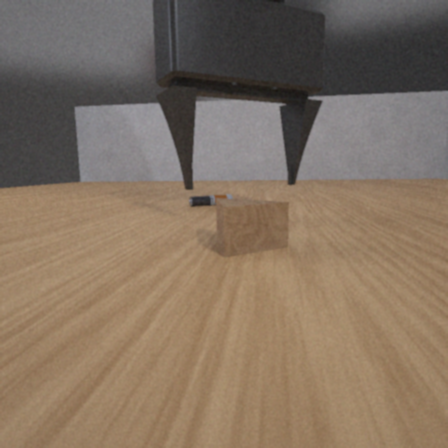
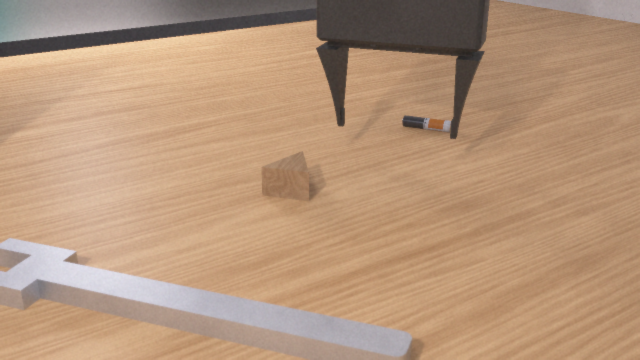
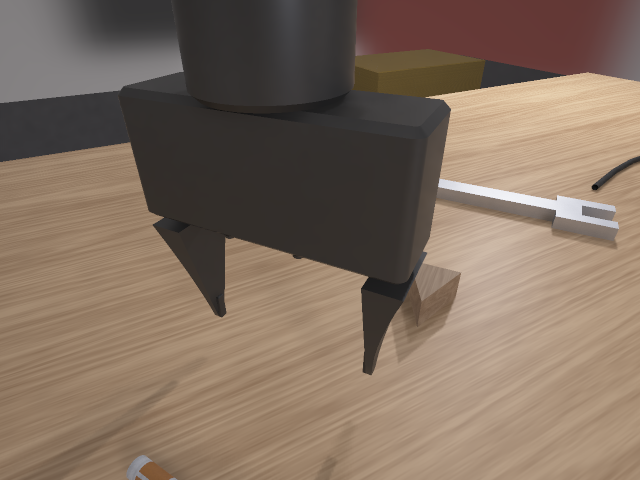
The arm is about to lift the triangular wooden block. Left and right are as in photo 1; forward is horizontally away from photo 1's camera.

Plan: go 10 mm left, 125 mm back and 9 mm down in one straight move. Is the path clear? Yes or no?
Yes
